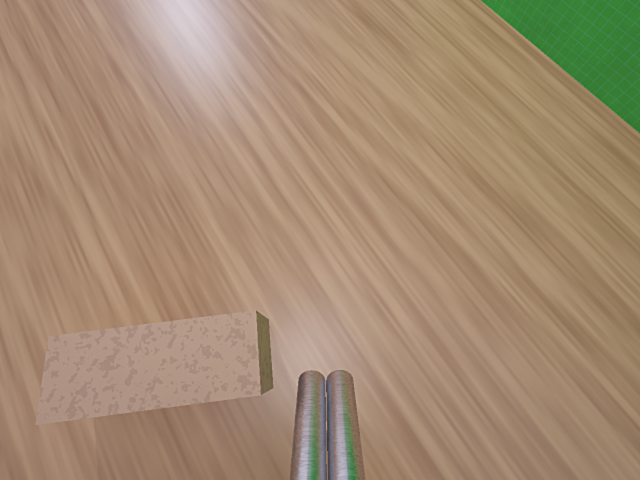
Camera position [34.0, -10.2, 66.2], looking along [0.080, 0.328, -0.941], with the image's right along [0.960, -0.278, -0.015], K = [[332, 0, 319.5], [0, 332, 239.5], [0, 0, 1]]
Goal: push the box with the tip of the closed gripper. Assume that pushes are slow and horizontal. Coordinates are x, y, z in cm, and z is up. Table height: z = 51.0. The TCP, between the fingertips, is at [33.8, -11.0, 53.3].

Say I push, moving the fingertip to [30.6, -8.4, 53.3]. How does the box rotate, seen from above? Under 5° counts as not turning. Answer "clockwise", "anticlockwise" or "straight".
anticlockwise

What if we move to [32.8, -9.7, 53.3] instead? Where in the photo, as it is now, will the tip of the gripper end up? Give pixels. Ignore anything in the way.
[288, 356]

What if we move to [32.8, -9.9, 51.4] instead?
[294, 361]
